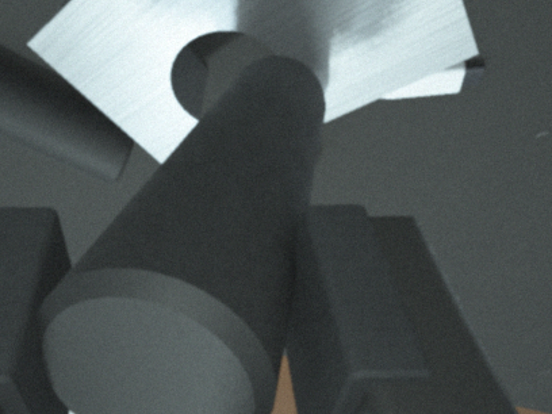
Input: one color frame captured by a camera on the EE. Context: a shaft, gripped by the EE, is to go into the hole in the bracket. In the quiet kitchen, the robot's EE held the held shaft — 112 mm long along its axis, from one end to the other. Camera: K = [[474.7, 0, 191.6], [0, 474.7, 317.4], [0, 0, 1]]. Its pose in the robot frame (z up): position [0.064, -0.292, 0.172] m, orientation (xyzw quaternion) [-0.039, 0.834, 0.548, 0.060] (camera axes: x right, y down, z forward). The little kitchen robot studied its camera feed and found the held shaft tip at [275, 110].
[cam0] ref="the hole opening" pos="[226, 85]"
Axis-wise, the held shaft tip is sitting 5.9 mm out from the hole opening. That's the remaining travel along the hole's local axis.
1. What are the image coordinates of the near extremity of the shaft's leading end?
[285, 63]
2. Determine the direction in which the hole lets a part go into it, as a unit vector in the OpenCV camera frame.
[0.14, -0.91, 0.39]
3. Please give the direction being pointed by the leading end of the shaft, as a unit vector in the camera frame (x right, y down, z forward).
[0.26, -0.60, 0.75]
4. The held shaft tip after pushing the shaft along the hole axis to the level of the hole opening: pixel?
[276, 95]
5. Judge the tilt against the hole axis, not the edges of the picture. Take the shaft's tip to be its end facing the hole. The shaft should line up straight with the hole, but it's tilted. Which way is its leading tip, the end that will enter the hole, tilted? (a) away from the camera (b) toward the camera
a
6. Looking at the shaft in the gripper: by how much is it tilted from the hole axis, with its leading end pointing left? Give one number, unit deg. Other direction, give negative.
-8
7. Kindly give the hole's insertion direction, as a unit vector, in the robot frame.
[0.00, 0.00, -1.00]
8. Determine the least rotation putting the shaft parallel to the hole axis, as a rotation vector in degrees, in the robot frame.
[-27, -8, 0]
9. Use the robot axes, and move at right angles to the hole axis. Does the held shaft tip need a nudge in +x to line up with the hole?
yes
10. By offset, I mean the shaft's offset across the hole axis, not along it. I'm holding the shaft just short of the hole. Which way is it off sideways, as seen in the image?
Right.
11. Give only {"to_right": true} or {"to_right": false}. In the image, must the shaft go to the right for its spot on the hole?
{"to_right": false}
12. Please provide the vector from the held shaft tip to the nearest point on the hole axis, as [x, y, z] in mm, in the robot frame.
[14.8, -1.7, 0.0]
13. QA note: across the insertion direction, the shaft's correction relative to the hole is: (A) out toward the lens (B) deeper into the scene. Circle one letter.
A
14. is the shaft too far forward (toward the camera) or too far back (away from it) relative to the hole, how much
too far back, 2 mm
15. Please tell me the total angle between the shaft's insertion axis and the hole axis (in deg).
28
